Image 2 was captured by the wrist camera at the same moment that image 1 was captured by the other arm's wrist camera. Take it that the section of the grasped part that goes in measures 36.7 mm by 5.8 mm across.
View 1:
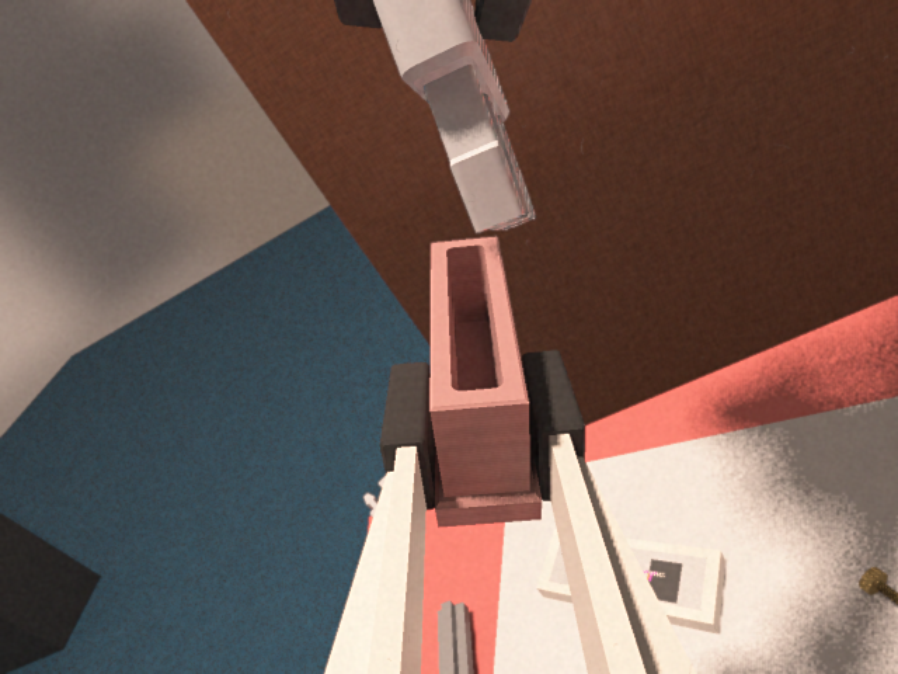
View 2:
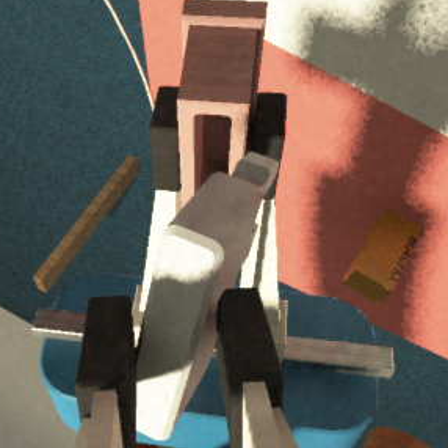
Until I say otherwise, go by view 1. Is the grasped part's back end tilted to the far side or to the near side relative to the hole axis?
Far side

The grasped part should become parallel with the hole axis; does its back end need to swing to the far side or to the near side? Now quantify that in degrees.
30° to the near side

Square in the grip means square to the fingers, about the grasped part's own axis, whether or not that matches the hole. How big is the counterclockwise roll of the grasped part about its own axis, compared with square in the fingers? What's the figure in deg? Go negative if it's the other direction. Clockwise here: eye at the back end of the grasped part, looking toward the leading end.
-15

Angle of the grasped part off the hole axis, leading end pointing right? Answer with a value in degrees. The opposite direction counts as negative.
17

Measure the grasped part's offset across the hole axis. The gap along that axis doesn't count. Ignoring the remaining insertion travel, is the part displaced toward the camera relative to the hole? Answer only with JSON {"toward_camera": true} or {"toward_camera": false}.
{"toward_camera": false}

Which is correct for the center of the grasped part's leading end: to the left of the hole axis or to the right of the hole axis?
Right

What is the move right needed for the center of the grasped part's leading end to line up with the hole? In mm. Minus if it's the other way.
-6.8

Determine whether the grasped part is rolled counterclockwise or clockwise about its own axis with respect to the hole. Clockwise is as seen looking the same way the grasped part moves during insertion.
Clockwise

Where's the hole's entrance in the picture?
[470, 305]

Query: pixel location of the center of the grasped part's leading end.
[511, 223]

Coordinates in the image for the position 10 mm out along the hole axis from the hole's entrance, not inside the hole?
[465, 249]

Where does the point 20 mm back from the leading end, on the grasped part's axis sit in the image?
[462, 85]

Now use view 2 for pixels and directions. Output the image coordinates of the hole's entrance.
[211, 175]

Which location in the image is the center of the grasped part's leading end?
[240, 233]

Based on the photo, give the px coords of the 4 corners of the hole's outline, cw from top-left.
[193, 113], [232, 115], [224, 224], [194, 221]

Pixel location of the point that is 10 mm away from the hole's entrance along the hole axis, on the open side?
[205, 218]

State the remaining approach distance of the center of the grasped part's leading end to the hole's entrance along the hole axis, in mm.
12.9 mm

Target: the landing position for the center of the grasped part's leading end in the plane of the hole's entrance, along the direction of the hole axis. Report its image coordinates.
[245, 176]

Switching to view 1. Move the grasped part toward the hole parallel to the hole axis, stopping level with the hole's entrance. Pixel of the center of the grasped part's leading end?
[514, 299]

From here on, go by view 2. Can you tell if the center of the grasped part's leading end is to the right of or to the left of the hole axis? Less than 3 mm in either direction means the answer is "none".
Right

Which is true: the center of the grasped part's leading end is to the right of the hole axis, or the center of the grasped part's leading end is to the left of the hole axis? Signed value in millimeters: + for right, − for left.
6.9

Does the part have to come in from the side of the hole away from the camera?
No
